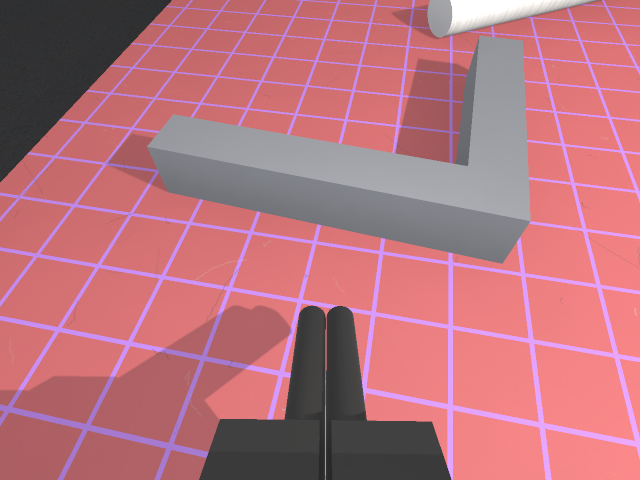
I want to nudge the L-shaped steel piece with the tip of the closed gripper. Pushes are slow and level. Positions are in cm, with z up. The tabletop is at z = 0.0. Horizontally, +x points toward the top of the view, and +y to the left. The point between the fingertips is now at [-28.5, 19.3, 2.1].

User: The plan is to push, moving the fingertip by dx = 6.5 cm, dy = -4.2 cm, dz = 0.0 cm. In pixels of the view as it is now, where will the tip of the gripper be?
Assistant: [426, 173]

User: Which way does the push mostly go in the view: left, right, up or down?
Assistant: up

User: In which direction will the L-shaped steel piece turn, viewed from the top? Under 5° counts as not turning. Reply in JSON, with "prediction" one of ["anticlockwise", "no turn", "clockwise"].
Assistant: {"prediction": "anticlockwise"}
